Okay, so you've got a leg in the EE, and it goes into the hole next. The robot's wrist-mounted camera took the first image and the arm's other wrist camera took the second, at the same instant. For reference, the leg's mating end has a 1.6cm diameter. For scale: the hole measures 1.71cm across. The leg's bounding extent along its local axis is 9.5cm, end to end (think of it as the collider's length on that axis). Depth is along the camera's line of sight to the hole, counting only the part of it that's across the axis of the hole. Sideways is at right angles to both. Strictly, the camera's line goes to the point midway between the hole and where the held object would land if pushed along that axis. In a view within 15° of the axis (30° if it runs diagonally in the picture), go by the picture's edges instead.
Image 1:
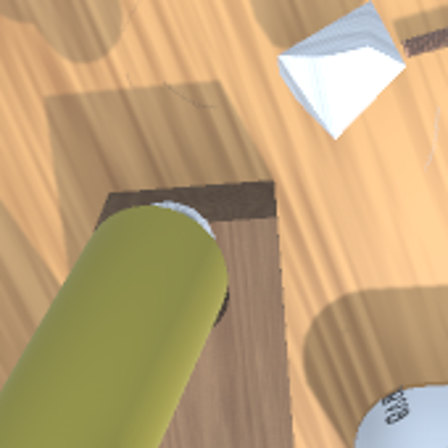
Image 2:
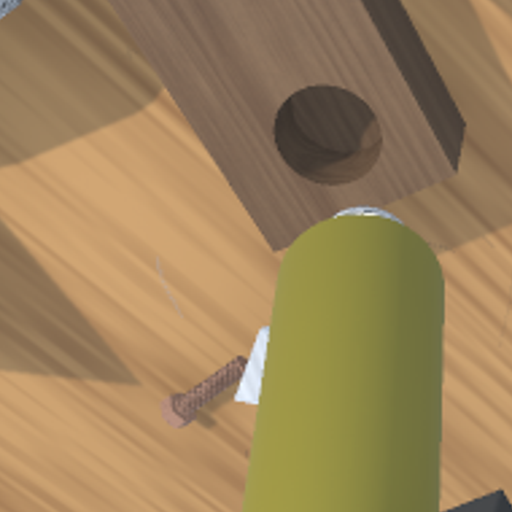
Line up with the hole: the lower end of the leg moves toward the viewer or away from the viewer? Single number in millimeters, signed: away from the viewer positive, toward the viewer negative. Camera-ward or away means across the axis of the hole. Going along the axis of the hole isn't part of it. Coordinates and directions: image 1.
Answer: 15.1
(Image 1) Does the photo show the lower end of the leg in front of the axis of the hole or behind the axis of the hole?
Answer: in front
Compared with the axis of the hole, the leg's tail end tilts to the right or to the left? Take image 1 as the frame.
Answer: left
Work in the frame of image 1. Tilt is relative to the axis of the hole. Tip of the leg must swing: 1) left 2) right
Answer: 1
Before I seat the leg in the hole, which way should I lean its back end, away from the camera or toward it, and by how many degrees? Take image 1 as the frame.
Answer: Toward the camera, by 2 degrees.
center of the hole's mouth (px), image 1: [183, 296]
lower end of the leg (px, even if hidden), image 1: [171, 242]
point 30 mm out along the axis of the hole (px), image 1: [173, 370]
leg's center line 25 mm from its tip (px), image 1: [139, 304]
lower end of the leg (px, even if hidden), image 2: [365, 251]
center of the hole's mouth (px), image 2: [328, 136]
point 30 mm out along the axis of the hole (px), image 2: [290, 218]
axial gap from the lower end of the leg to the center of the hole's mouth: 12.3 mm
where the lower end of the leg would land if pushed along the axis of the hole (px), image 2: [375, 217]
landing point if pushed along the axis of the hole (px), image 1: [175, 218]
